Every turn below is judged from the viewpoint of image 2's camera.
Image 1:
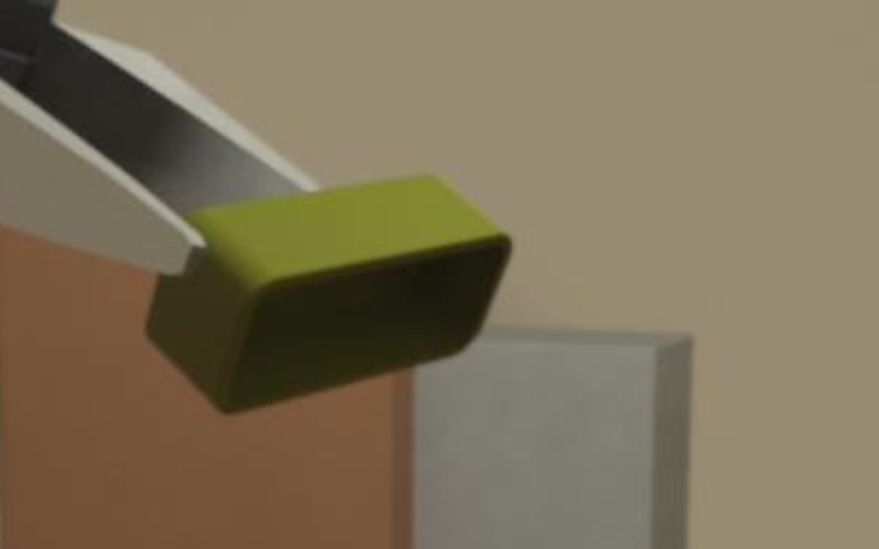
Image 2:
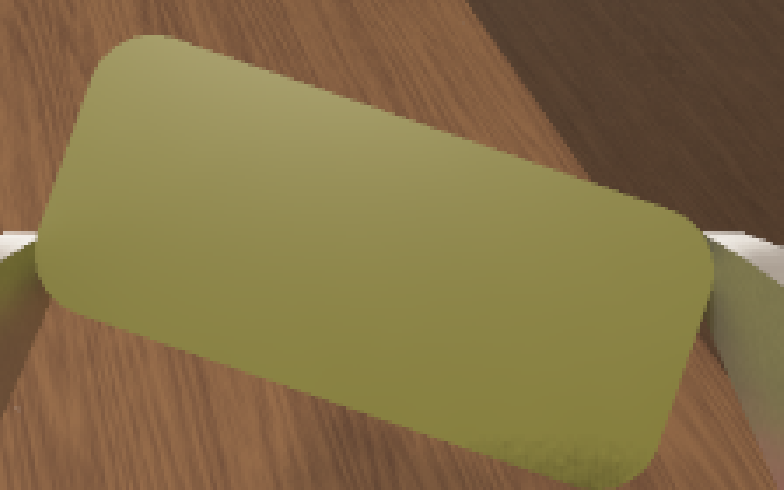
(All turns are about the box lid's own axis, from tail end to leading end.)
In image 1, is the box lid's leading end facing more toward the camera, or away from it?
toward
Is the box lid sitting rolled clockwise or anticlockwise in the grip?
clockwise
